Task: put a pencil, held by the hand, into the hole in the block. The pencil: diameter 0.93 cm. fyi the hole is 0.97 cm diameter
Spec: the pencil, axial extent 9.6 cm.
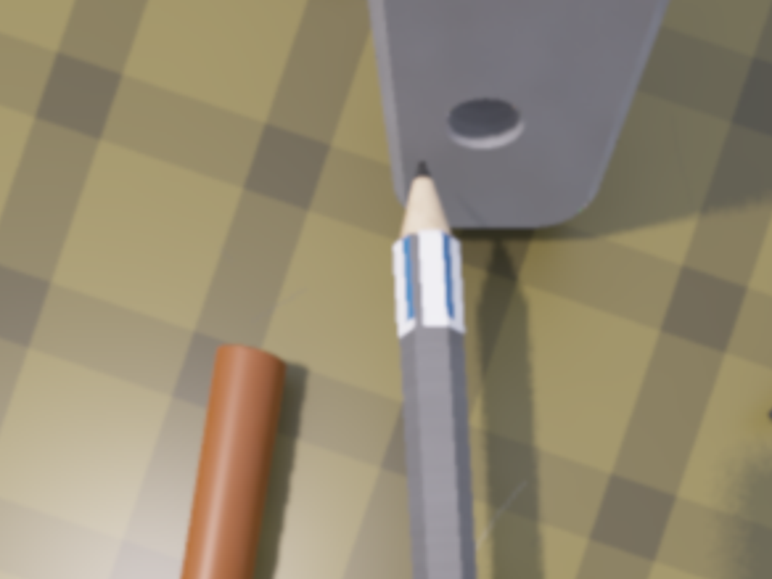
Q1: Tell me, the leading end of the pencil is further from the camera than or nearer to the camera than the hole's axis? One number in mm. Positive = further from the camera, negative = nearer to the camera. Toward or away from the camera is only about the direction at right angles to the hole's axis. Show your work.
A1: Leading end at (421, 162), hole at (483, 124)
Gap along the axis ≈ 1.4 mm
Pushed straight in, it lands at (421, 153)
Its miss has a component of 28.3 px further from the camera
Scale that way ≈ 4.22 px/mm
Offset = 28.3 / 4.22 = 6.7 mm
Answer: 6.7
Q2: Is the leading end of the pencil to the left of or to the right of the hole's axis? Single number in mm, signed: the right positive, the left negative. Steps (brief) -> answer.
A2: Leading end at (421, 162), hole at (483, 124)
Gap along the axis ≈ 1.4 mm
Pushed straight in, it lands at (421, 153)
Its miss has a component of 62.0 px to the left
Scale that way ≈ 7.12 px/mm
Offset = 62.0 / 7.12 = 8.7 mm
Answer: -8.7
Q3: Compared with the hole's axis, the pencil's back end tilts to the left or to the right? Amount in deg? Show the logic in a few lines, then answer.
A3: Leading end at (421, 162)
50 mm back along its center line: (441, 507)
If it were straight, that would be at (421, 507)
The difference has a component of 19.1 px to the right
At about 6.91 px/mm, that's 19.1 / 6.91 = 2.8 mm
Its back end leans asin(2.8 / 50) = 3° that way, so its leading end points to the left
Answer: Right, 3°
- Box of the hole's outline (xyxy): [448, 101, 519, 145]
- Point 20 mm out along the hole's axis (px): (484, 271)
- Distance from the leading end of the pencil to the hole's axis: 11.0 mm
